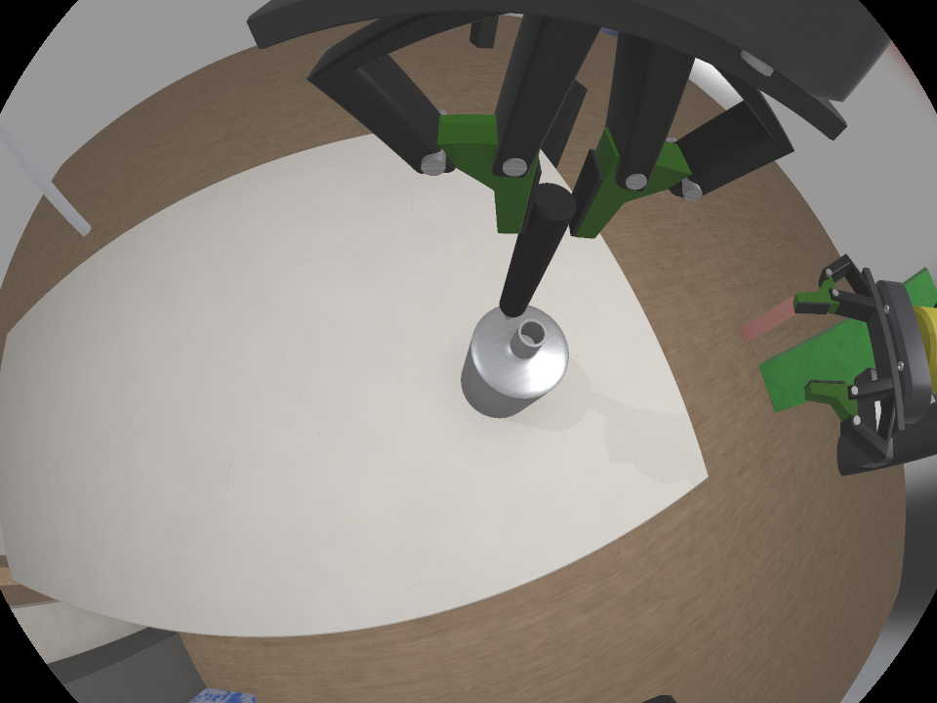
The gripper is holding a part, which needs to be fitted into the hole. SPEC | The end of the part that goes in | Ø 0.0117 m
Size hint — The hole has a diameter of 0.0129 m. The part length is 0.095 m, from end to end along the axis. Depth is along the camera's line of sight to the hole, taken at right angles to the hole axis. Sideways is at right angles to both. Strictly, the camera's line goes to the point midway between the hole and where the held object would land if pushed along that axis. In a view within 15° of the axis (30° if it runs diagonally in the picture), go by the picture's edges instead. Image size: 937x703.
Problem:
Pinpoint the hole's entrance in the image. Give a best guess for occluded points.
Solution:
(532, 332)
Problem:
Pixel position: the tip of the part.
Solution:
(507, 317)
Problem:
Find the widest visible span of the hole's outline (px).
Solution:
24 px
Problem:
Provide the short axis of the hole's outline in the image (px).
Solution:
21 px
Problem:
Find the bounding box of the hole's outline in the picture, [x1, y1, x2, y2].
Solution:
[521, 321, 544, 344]
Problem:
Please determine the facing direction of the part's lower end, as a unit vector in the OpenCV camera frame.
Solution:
[-0.01, 0.22, 0.98]
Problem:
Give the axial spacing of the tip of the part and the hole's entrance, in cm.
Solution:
0.44 cm
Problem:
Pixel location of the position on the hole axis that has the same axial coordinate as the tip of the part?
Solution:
(535, 329)
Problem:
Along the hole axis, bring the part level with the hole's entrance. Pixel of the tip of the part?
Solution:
(505, 321)
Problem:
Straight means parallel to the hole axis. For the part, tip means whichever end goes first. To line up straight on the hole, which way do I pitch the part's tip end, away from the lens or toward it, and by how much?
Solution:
Toward the lens, 9°
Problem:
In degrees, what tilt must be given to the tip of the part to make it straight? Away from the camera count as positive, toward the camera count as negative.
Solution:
-9°
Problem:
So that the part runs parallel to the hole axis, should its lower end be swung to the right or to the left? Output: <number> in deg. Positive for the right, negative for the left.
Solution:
-1
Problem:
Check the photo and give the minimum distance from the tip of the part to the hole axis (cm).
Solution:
1.54 cm
